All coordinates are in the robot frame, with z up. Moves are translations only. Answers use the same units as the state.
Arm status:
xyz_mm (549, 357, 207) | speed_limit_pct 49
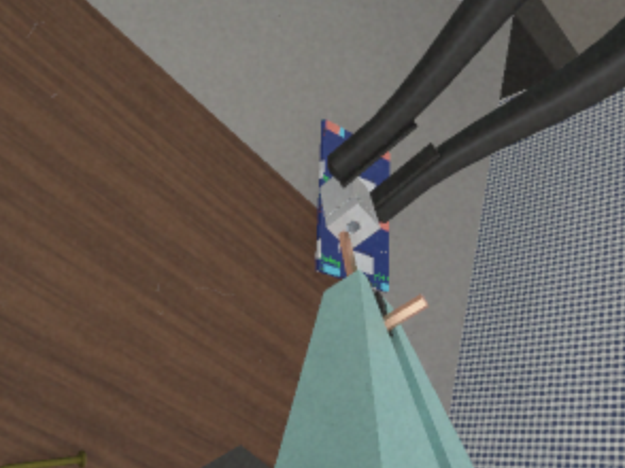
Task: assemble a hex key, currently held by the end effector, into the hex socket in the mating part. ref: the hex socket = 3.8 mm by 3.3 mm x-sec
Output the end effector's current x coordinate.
549
